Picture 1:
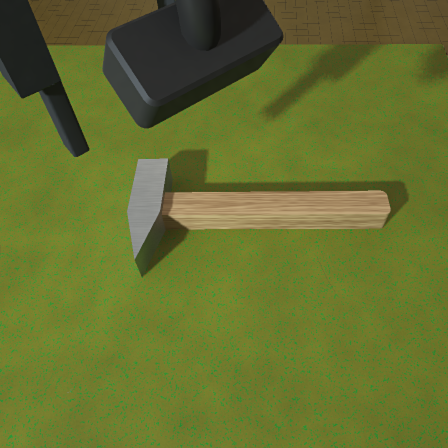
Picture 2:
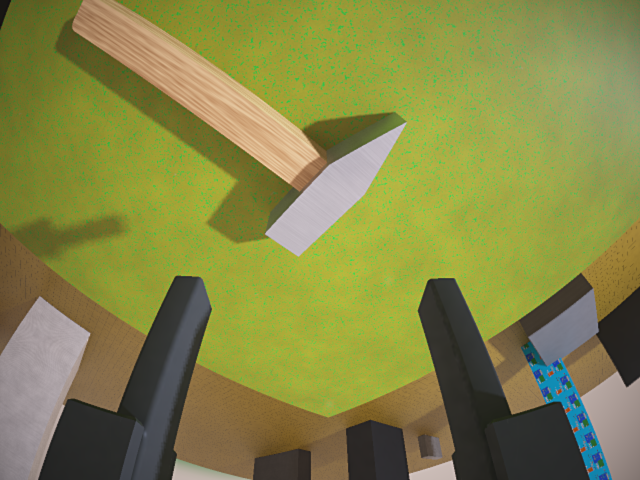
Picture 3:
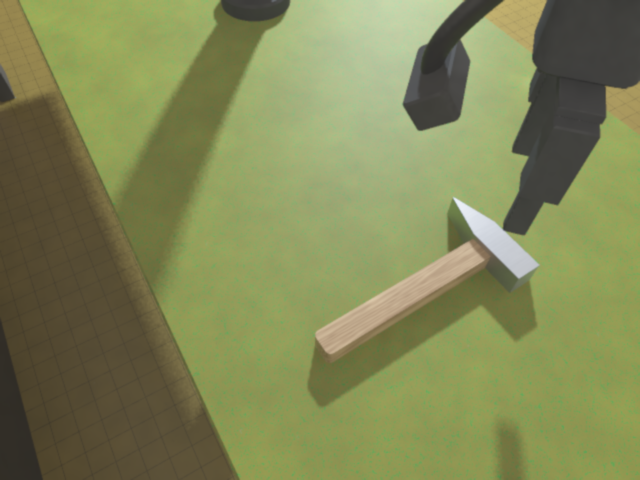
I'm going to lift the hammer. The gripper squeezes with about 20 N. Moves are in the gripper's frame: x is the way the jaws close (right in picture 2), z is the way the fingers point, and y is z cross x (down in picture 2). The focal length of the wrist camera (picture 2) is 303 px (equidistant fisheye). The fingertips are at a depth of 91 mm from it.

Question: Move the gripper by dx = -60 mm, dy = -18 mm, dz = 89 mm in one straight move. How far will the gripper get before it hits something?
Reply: About 95 mm

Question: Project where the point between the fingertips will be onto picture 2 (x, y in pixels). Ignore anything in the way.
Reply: (206, 149)

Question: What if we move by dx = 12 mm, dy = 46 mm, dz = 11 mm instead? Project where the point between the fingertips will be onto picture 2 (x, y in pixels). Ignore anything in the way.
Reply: (342, 351)

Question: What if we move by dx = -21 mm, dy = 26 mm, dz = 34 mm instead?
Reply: (268, 281)
